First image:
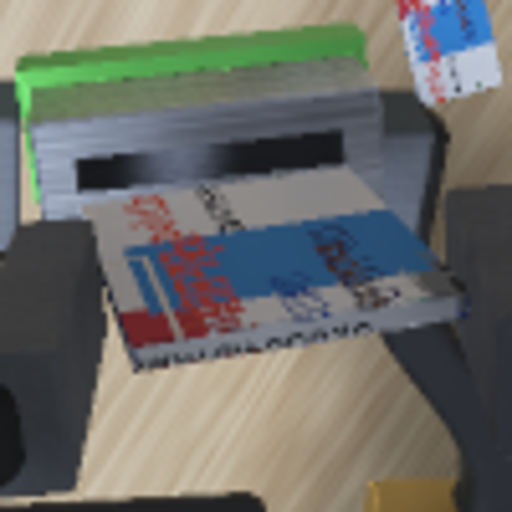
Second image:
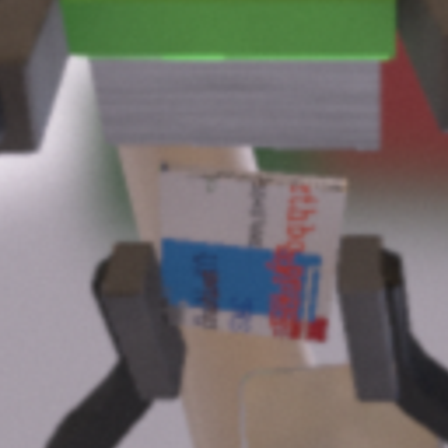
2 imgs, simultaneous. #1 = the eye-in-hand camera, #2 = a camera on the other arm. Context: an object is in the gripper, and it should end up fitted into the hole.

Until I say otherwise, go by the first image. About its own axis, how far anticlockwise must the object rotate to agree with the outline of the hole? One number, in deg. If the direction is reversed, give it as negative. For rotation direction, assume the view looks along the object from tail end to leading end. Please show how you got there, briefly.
Across its leading end, its midline runs from [80, 216] to [347, 177]
Matched to the hole, that would run from [80, 216] to [347, 177]
So it's rolled about 0°
=> 0
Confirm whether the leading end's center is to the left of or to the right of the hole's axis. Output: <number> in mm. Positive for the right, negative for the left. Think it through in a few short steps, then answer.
Leading end at [216, 196], hole at [211, 161]
Gap along the axis ≈ 9.4 mm
Pushed straight in, it lands at [207, 165]
Its miss has a component of 4.3 px to the left
Scale that way ≈ 10.67 px/mm
Offset = 4.3 / 10.67 = 0.4 mm
=> -0.4
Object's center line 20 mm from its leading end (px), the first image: [267, 273]
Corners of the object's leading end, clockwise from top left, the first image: [79, 204], [347, 166], [348, 188], [82, 227]
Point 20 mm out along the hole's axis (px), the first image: [231, 231]
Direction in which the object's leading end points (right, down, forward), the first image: [-0.23, -0.36, 0.90]
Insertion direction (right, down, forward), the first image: [-0.12, -0.38, 0.92]
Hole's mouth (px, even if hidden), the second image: [244, 118]
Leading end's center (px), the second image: [252, 175]
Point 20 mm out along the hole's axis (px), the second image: [255, 229]
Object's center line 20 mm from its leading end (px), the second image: [247, 276]
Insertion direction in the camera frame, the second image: [-0.11, -0.79, -0.60]
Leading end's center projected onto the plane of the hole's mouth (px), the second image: [246, 120]
